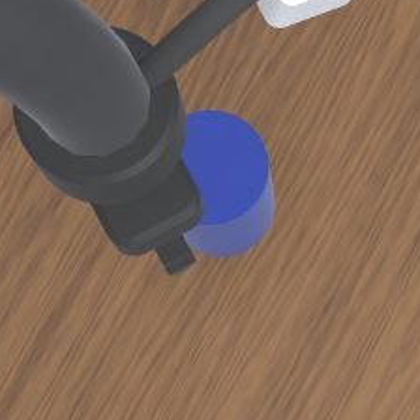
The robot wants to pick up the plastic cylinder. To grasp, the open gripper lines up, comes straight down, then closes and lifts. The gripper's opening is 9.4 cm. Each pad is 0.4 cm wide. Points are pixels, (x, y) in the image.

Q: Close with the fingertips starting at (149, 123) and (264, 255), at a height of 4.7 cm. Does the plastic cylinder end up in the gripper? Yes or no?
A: Yes
